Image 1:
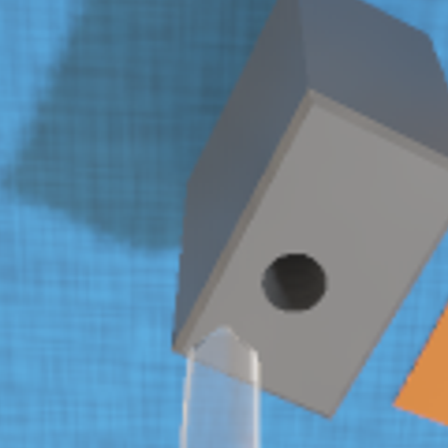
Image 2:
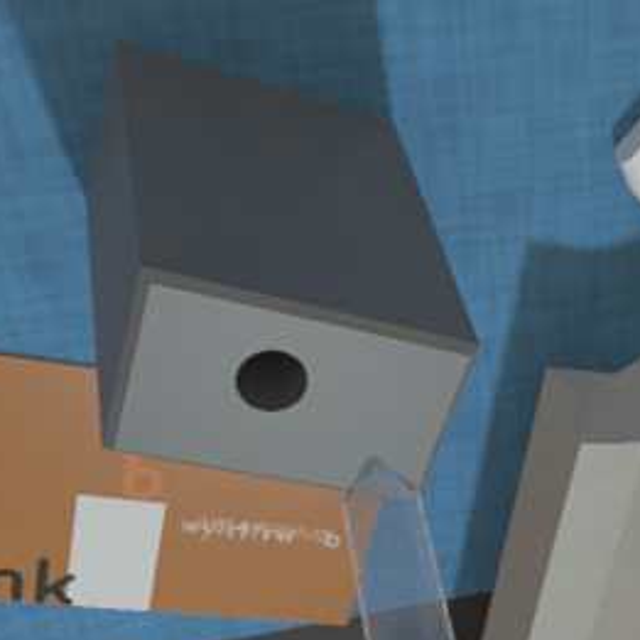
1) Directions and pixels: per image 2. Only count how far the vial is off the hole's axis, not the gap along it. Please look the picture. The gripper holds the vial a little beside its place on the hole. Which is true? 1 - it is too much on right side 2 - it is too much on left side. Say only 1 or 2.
1
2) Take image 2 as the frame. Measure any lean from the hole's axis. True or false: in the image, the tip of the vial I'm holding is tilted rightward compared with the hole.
True
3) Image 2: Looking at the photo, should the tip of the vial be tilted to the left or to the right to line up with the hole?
To the left.
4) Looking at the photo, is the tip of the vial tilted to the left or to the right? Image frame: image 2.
To the right.
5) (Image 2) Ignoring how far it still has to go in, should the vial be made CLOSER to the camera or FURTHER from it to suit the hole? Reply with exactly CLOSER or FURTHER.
FURTHER
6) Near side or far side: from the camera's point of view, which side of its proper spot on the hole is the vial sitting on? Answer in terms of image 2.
Near side
